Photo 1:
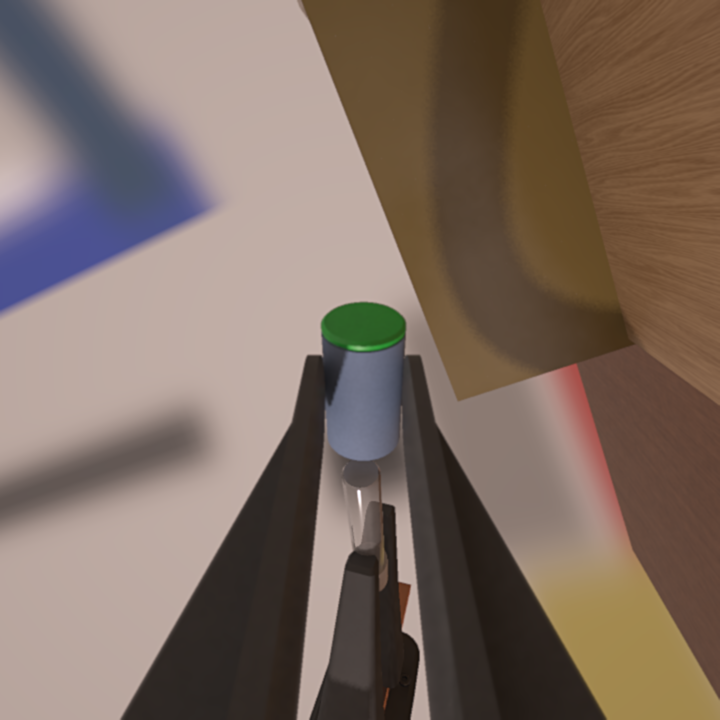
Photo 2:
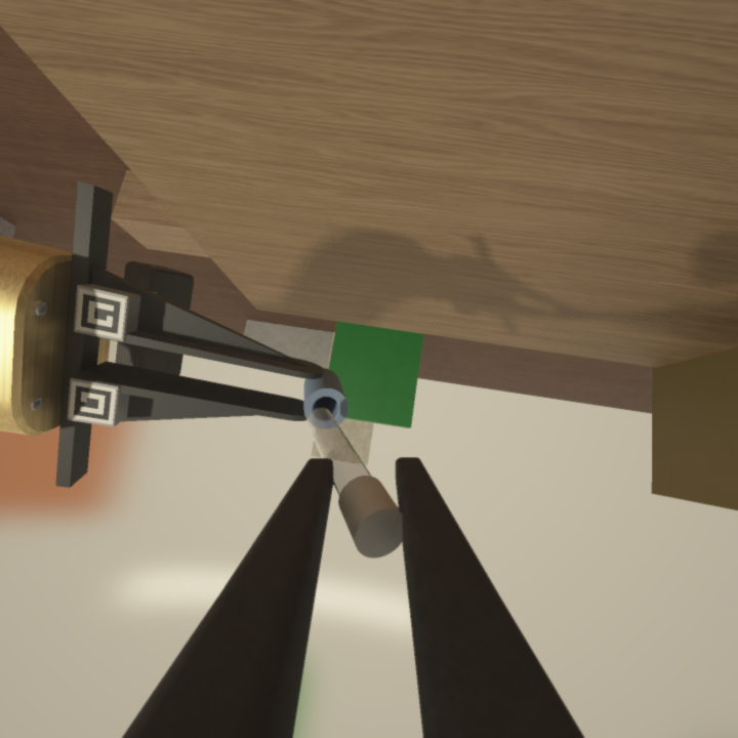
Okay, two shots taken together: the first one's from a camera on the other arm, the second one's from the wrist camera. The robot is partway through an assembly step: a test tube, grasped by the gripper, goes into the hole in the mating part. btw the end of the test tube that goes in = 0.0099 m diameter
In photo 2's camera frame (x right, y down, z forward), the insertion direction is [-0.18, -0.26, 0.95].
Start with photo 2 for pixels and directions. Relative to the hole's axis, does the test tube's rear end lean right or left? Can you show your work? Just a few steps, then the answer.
Tip at (319, 419)
50 mm back along its center line: (360, 494)
If it were straight, that would be at (328, 500)
The difference has a component of 32.5 px right
At about 4.08 px/mm, that's 32.5 / 4.08 = 8.0 mm
Its rear end leans asin(8.0 / 50) = 9° that way, so its tip points left
Answer: Right
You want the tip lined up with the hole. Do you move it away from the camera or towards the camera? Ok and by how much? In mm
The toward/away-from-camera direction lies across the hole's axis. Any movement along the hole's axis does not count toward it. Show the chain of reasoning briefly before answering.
Photo 2: tip at (319, 419), hole at (326, 409)
Photo 1: tip at (360, 472), hole at (363, 433)
Let g be the gap along the axis, d the offset away from photo 2's camera, and s the offset to the right in photo 2
s ≈ -3.2 mm
In photo 2 it looks 3.4 mm out along the axis: 0.37 g + 0.93 d + 0.03 s = 3.4
In photo 1 it looks 9.6 mm out along the axis: 0.72 g - 0.24 d - 0.65 s = 9.6
Solving: g = 10.3 mm, d = -0.3 mm
Answer: 0.3 mm away
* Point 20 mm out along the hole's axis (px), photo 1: (363, 487)
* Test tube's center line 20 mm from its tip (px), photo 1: (364, 511)
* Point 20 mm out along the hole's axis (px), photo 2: (329, 430)
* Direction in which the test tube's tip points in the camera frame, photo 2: [-0.33, -0.25, 0.91]
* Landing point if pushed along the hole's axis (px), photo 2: (318, 409)
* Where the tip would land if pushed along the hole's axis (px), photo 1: (360, 442)
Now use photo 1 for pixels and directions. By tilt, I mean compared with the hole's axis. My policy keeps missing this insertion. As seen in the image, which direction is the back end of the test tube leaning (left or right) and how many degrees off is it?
Right, 3 degrees
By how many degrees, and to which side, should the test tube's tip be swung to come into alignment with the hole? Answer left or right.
3 degrees, right
